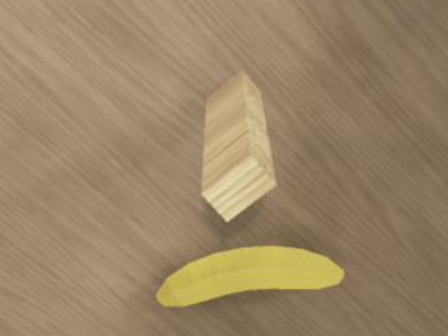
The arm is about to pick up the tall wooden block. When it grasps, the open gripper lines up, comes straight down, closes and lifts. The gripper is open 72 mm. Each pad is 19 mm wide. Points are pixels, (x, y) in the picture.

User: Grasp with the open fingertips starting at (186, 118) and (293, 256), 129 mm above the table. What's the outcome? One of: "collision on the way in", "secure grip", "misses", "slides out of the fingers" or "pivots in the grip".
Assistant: misses
